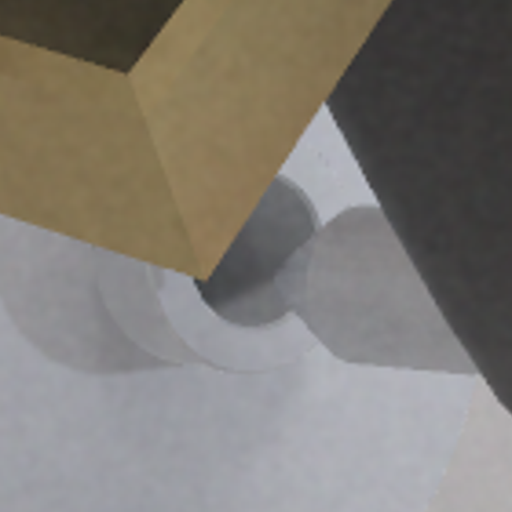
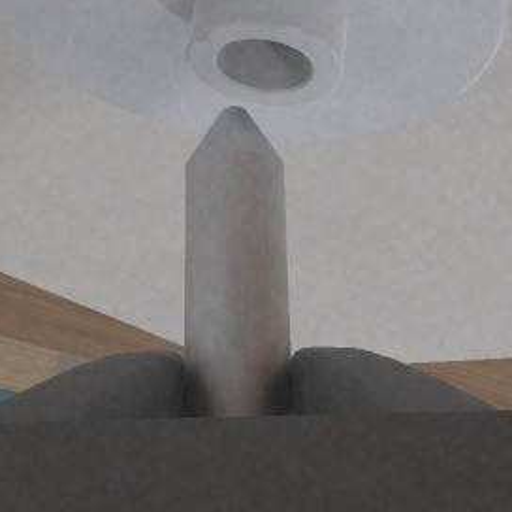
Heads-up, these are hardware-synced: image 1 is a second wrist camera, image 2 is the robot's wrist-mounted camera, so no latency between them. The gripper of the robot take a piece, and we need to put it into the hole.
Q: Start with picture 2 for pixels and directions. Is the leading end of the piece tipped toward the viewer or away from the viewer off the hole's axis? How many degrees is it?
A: toward, 6°
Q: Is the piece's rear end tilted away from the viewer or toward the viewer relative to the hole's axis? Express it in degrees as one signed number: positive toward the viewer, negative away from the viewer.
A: -6
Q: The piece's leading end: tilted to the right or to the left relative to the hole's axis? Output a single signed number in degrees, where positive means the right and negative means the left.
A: -9
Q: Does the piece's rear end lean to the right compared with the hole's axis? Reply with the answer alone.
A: yes
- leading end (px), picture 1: (287, 279)
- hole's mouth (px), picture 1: (258, 251)
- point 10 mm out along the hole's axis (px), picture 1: (330, 260)
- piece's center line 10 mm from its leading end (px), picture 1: (382, 286)
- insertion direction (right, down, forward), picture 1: [-0.75, -0.13, 0.64]
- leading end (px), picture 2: (234, 110)
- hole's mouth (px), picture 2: (263, 67)
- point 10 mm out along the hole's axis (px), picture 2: (254, 131)
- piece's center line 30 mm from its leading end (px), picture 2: (237, 340)
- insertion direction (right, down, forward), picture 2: [0.13, -0.87, 0.48]
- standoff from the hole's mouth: 8 mm
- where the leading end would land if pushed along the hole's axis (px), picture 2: (241, 63)
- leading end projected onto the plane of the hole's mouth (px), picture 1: (233, 272)
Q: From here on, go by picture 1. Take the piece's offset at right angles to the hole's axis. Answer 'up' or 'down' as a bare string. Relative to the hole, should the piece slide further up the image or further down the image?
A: up
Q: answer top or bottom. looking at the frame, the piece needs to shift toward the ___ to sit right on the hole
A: top
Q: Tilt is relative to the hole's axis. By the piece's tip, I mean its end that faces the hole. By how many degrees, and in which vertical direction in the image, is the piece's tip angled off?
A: 3° down
